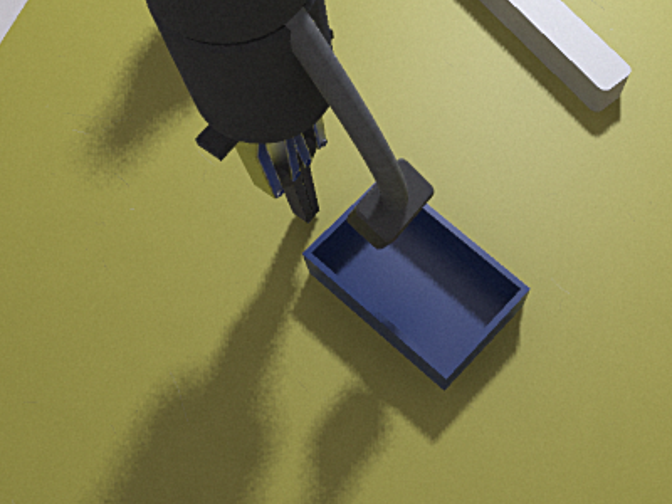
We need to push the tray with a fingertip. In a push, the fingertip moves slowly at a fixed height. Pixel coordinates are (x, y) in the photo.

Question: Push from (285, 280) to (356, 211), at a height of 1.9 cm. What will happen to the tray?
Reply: It slides, and turns clockwise by about 30° (seen from above).
